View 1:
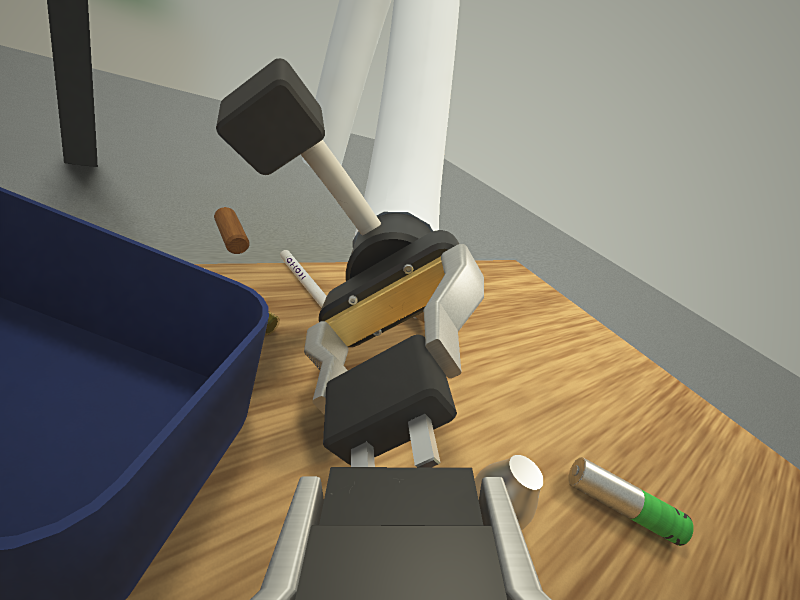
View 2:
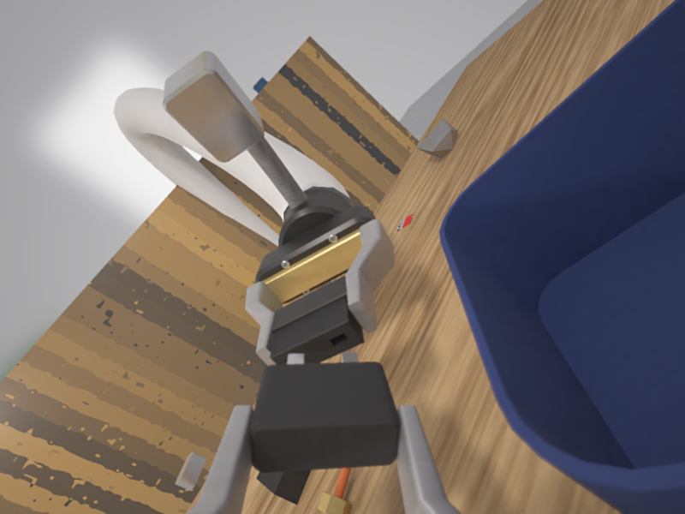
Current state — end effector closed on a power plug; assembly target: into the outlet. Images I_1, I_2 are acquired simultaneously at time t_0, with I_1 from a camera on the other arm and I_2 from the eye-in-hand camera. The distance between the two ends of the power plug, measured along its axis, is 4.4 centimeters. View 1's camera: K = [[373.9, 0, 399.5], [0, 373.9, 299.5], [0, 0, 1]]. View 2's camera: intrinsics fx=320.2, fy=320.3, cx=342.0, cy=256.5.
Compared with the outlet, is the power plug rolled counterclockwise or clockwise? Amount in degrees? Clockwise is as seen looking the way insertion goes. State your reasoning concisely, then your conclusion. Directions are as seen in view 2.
Across its leading end, its midline runs from (288,357) to (356,355)
Matched to the outlet, that would run from (294,372) to (351,340)
So it's rolled about 32° clockwise
Final answer: 32° clockwise
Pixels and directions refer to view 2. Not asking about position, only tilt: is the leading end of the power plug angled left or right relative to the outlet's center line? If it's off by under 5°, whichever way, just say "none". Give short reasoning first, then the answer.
Leading end at (322,356)
30 mm back along its center line: (325,411)
If it were straight, that would be at (322,422)
The difference has a component of 2.7 px right
At about 3.01 px/mm, that's 2.7 / 3.01 = 0.9 mm
Its tail end leans asin(0.9 / 30) = 2° that way, so its leading end points left
Final answer: none
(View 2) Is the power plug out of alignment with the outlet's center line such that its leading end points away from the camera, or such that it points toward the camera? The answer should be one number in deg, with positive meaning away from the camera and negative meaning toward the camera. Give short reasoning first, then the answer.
If it were straight, the power plug would be seen about 45° from end-on
It's seen about 35° from end-on
Its tail end leans 45 - 35 = 10° toward the camera, so its leading end points away from the camera
Final answer: 10
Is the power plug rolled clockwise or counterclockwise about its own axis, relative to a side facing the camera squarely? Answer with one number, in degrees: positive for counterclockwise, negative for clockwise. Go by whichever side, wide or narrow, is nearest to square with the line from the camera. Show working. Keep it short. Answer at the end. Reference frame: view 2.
Across its leading end, its midline runs from (288,357) to (356,355)
Square to the camera, that would run from (288,358) to (356,354)
So it's rolled about 2° clockwise
Final answer: -2
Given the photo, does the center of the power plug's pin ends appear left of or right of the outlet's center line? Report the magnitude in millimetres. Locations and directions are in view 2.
2.6 mm right
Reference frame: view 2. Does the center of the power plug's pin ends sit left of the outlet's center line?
no
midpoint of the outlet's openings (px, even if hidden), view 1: (401,483)
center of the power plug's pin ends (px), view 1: (395,480)
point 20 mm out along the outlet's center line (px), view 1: (401,428)
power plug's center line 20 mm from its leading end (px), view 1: (388,422)
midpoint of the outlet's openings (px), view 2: (316,350)
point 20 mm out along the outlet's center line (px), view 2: (315,390)
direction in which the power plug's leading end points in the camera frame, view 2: [-0.08, -0.30, 0.95]
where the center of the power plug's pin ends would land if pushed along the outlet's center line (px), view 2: (322,352)
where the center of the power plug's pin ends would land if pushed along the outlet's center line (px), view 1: (395,488)
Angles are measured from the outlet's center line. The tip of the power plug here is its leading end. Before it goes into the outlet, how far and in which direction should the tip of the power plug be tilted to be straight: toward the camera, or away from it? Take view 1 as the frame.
8° toward the camera
